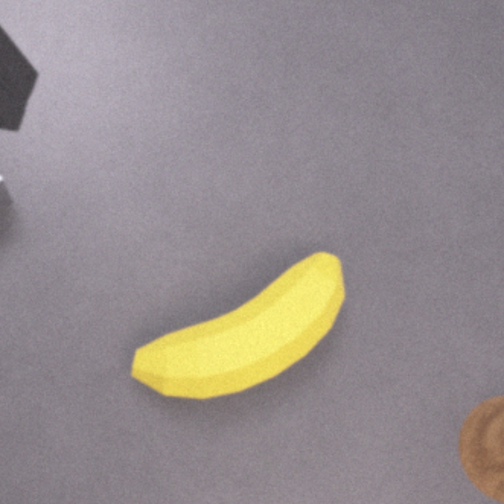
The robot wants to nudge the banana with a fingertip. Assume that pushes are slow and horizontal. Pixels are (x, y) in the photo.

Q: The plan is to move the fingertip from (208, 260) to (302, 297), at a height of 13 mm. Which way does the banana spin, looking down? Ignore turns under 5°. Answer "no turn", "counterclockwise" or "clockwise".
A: clockwise
